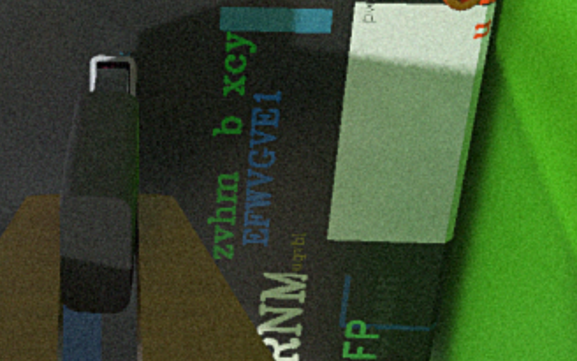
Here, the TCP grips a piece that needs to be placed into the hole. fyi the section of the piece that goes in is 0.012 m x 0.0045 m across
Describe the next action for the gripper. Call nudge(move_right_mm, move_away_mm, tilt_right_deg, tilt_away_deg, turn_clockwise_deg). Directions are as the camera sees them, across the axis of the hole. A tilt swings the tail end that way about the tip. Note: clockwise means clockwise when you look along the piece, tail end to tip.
nudge(0.0, 0.0, 0, 0, 0)
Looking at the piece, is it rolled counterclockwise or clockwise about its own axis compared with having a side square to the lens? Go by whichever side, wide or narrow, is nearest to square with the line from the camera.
Counterclockwise
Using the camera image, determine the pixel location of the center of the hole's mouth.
(112, 100)
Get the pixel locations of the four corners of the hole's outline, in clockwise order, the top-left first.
(95, 60), (130, 61), (129, 138), (95, 137)
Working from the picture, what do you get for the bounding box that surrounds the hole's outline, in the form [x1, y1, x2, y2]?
[95, 60, 130, 138]
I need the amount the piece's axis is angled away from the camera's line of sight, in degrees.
27°
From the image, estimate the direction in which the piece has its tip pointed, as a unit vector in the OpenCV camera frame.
[0.05, -0.45, 0.89]
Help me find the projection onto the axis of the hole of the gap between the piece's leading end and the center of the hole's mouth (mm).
1.8 mm
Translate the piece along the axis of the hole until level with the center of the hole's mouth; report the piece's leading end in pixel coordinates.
(112, 100)
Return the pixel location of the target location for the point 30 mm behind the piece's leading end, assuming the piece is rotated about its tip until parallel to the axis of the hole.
(99, 218)
